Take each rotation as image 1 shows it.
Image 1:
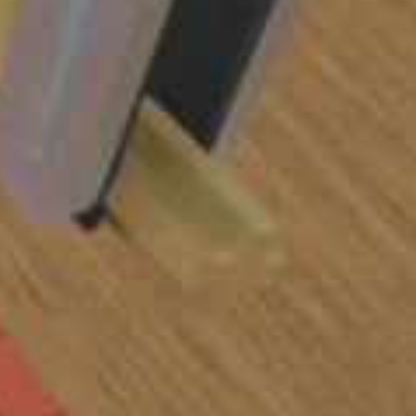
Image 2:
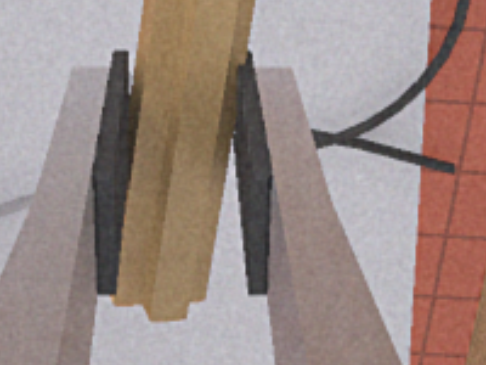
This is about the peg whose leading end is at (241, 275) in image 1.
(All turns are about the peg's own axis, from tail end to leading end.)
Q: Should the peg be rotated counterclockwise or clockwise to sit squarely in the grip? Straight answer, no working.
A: Counterclockwise

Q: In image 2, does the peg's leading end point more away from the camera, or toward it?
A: Away

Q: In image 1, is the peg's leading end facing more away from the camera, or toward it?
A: Toward

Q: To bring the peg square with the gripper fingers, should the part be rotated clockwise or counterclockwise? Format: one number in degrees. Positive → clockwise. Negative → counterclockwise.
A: -17
